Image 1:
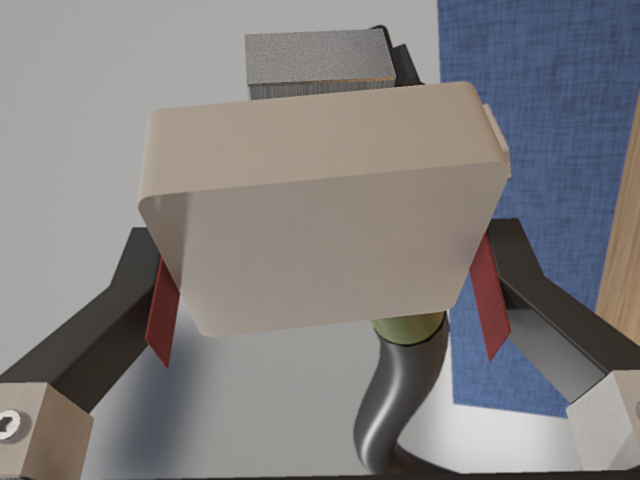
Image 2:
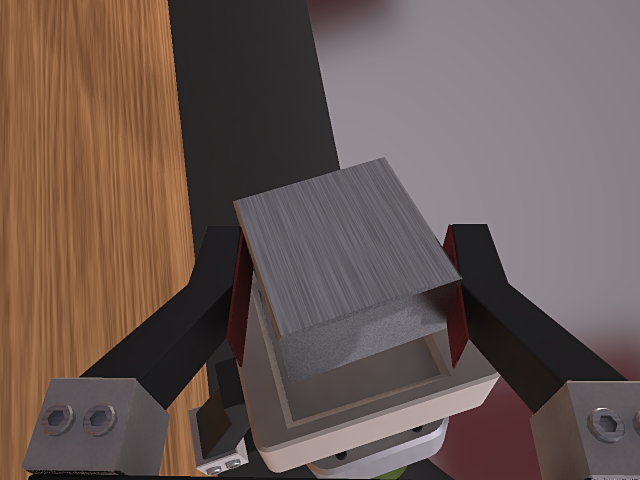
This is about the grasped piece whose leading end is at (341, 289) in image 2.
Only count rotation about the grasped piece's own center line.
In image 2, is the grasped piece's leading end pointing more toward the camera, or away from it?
Away
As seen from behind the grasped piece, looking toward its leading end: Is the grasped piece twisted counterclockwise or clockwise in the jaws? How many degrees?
21° counterclockwise
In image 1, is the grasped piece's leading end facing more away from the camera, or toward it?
Toward
